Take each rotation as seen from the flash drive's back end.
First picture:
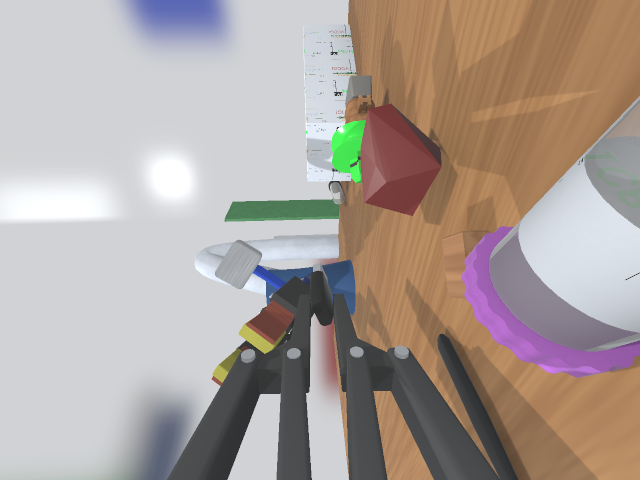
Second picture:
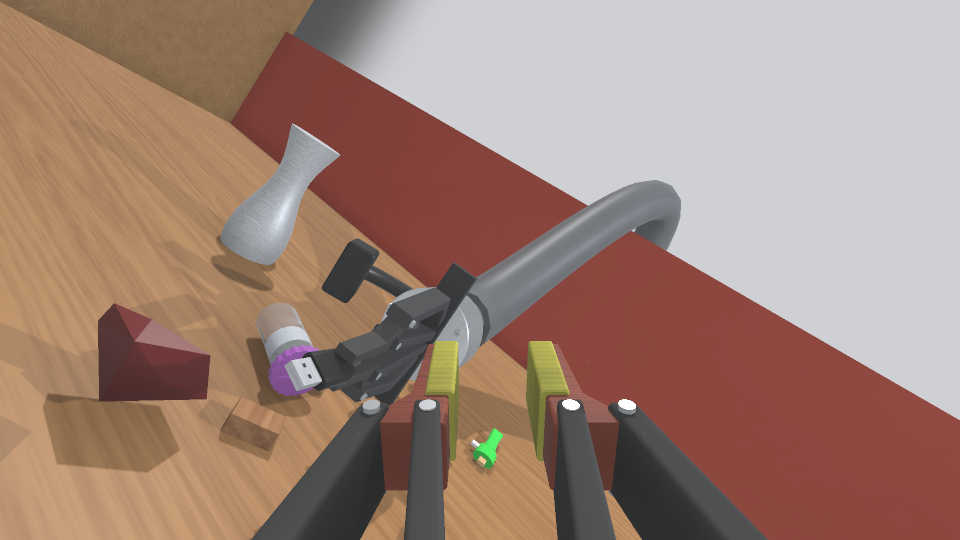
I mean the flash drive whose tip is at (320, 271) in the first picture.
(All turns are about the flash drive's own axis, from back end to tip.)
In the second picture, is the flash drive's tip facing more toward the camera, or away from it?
toward

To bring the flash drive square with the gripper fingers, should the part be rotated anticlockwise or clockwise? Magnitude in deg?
21° clockwise

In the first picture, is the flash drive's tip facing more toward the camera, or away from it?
away
